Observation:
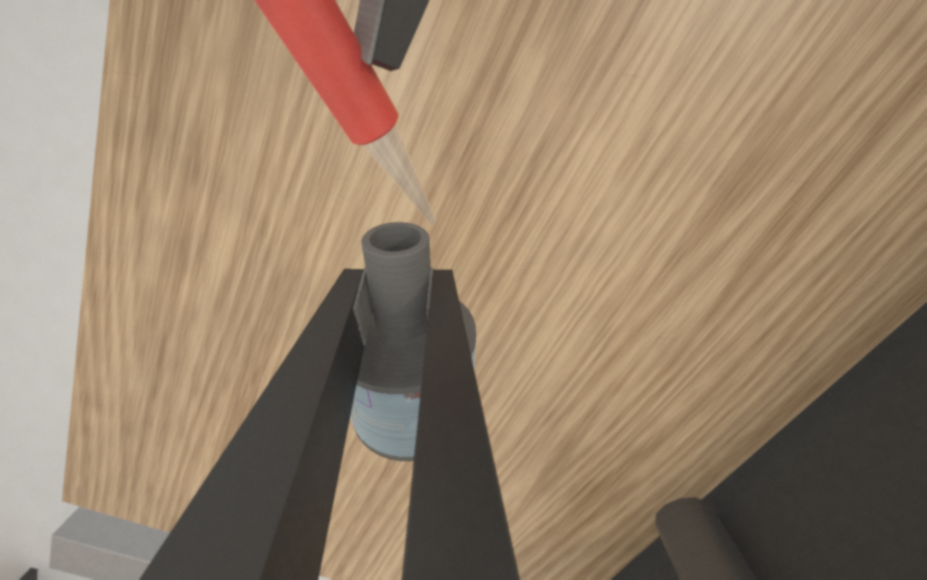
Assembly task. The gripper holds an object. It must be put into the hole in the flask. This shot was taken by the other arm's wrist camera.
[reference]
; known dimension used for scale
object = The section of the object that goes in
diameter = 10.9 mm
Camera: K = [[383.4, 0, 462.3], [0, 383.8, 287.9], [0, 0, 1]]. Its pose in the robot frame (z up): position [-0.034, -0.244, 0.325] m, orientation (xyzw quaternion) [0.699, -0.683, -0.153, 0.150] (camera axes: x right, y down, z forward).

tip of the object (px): (433, 221)

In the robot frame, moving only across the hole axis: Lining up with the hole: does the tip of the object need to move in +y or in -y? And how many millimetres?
11 mm +y
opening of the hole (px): (395, 237)

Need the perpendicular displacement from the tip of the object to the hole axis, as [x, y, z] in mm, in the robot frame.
[-2.2, 10.9, 9.2]
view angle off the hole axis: 59 deg
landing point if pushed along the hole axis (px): (433, 223)

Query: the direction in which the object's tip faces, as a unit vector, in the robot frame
[-0.83, -0.41, -0.38]
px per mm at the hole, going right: 3.3

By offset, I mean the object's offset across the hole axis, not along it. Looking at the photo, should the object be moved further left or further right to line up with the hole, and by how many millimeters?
Further left, 12 mm

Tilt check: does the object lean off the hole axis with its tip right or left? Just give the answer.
right
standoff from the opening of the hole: 1 mm

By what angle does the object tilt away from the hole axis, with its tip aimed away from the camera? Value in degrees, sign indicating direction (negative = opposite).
7

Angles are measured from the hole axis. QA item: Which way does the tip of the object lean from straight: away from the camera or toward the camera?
The tip leans 7° away from the camera.
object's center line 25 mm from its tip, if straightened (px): (430, 143)

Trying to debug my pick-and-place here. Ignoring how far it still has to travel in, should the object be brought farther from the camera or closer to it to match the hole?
Closer

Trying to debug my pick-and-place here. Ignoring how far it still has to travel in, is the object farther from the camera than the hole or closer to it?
Farther
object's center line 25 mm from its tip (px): (393, 157)
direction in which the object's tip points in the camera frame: [0.40, 0.61, 0.69]
